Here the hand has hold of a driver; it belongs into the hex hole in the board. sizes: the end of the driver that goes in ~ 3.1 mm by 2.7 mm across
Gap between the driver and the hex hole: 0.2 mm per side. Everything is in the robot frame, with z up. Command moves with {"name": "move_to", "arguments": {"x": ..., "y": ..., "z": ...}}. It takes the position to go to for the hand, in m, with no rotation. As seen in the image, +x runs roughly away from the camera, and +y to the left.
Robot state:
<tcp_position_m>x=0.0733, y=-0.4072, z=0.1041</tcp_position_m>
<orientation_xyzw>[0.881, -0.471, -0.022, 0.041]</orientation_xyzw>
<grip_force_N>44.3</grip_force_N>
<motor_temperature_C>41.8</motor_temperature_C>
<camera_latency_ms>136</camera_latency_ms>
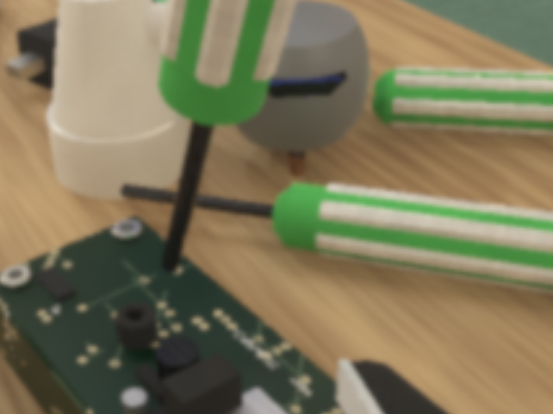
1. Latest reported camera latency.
136 ms
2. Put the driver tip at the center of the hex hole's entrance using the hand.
{"name": "move_to", "arguments": {"x": 0.0721, "y": -0.4008, "z": 0.0961}}
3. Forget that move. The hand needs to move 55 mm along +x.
{"name": "move_to", "arguments": {"x": 0.1283, "y": -0.4072, "z": 0.1041}}
